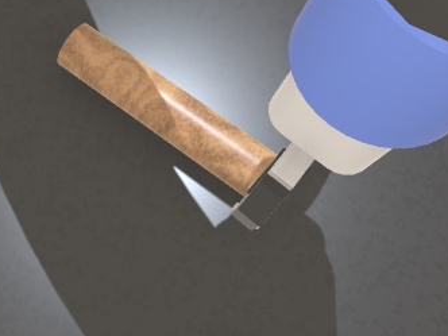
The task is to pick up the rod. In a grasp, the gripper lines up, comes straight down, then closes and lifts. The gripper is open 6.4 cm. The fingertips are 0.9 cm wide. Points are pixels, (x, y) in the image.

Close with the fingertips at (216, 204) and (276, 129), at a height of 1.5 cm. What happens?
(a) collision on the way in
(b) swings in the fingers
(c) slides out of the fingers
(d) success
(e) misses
d
